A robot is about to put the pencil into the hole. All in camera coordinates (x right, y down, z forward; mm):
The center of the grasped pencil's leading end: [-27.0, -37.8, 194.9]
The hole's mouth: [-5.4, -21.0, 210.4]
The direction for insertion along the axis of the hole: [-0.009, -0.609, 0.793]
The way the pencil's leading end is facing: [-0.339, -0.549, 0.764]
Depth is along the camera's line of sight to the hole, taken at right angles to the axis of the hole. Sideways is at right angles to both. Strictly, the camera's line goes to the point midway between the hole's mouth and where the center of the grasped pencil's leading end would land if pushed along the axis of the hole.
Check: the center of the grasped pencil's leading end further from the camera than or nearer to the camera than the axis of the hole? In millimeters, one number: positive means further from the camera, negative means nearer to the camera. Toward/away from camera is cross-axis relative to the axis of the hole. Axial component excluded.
-19.3
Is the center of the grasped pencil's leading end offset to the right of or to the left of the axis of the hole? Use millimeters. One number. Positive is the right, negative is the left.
-24.6
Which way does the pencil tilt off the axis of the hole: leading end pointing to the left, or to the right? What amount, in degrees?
Left, 18.9°
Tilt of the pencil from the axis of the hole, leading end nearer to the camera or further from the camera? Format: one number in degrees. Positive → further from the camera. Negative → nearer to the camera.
4.6
